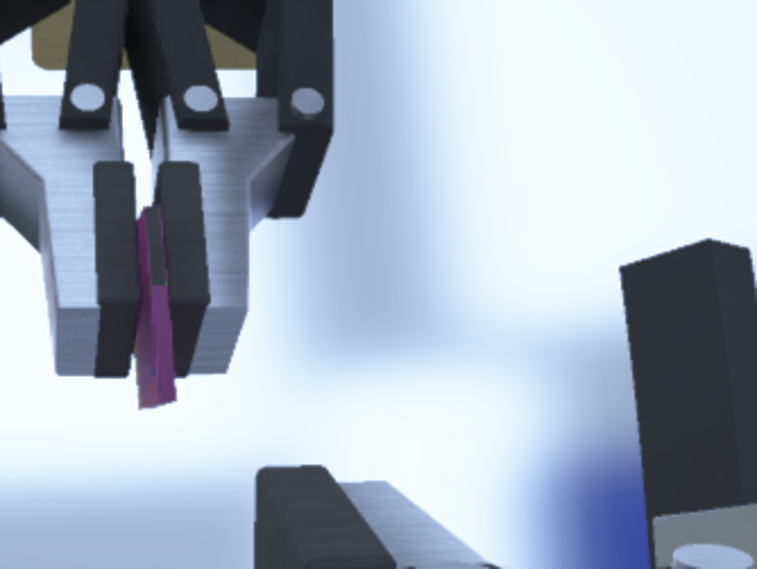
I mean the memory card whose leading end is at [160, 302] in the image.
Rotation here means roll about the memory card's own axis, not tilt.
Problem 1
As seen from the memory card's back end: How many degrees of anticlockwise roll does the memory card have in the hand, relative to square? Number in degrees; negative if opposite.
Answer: -4.0
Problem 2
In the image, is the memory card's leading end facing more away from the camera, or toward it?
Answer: Toward
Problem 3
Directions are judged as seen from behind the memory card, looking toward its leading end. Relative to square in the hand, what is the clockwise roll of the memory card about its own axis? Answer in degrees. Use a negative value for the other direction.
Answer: 4.0
